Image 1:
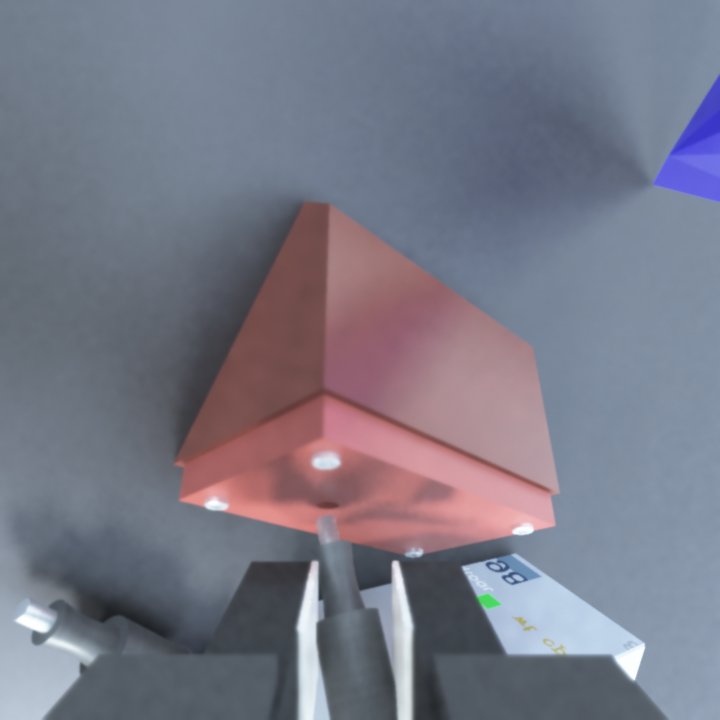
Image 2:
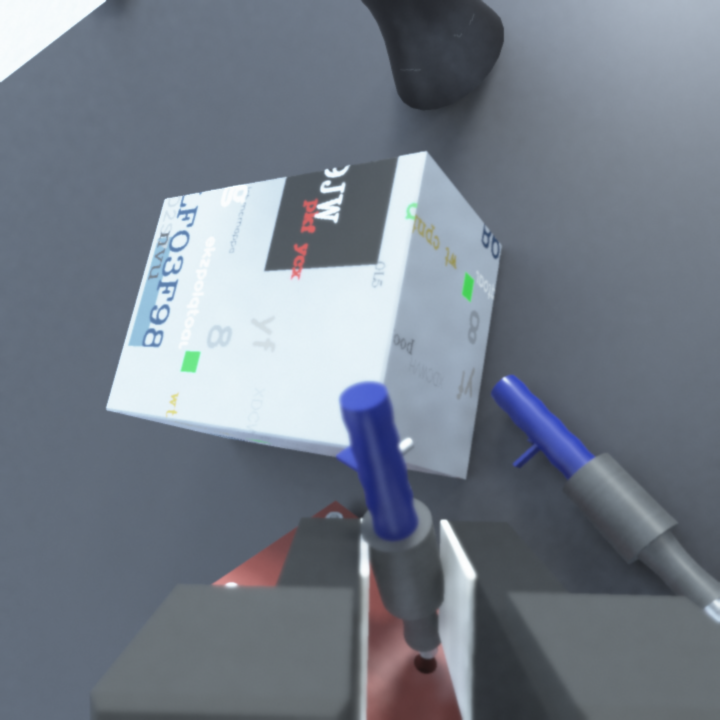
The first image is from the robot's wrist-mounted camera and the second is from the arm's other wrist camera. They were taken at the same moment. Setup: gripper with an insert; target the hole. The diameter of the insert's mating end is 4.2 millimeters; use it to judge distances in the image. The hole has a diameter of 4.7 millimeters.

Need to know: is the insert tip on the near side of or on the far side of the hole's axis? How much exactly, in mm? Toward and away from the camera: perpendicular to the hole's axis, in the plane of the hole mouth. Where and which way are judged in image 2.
Far side, 1.6 mm
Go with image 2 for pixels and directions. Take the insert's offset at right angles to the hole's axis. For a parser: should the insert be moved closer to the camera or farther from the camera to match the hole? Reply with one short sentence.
It should be moved closer to the camera.
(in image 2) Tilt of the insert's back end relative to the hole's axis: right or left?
Left
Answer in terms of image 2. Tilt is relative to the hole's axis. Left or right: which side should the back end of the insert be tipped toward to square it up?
Right
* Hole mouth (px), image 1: [327, 505]
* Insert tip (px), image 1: [325, 518]
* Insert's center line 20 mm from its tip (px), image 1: [346, 620]
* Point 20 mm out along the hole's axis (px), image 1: [325, 609]
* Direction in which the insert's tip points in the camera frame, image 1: [-0.23, -0.84, 0.50]
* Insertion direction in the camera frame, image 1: [0.00, -0.86, 0.51]
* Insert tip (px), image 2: [428, 649]
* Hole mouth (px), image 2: [425, 662]
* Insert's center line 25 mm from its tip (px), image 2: [408, 571]
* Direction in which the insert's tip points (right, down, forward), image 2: [0.21, 0.83, 0.51]
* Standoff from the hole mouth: 2.2 mm
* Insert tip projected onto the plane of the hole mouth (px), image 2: [427, 655]
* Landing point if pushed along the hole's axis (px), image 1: [325, 507]
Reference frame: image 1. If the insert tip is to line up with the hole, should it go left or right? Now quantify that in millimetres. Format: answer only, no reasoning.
Right, 0.5 mm
